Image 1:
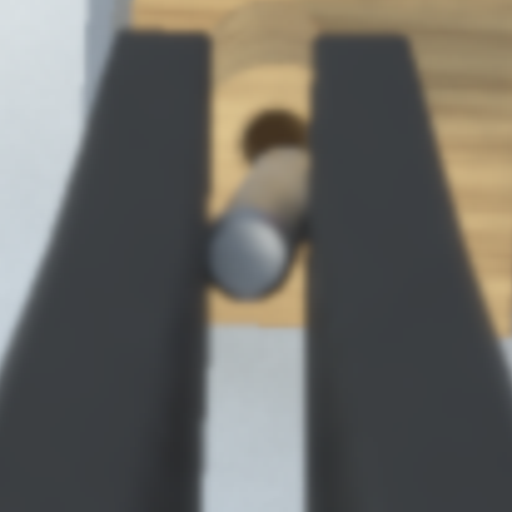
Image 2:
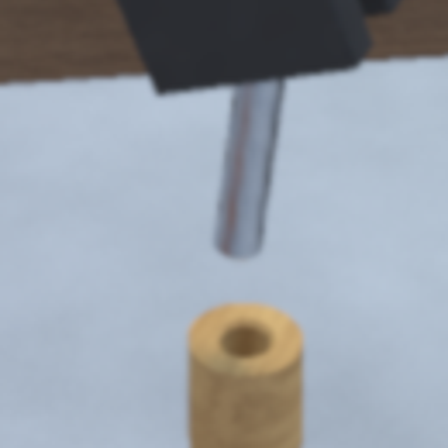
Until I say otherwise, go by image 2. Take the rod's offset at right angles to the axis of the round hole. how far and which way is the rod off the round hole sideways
1 mm left
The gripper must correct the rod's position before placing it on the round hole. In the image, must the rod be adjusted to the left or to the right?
To the right
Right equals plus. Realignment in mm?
1 mm
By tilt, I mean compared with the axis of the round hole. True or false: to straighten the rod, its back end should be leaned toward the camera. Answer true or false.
true
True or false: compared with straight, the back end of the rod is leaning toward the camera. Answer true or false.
false
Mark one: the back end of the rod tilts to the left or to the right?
right
